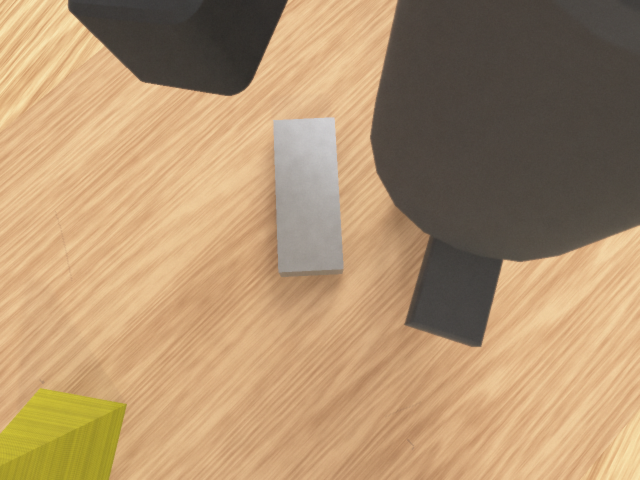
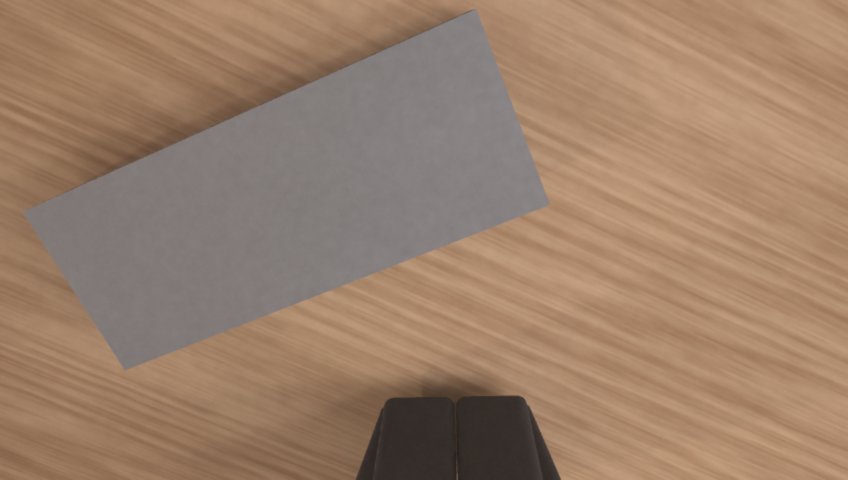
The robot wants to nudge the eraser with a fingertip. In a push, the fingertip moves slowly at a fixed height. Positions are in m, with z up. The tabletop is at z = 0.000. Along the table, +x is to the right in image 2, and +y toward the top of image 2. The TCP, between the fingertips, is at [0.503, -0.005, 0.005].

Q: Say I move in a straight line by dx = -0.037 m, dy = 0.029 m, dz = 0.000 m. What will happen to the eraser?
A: It slides, and turns clockwise by about 35° (seen from above).
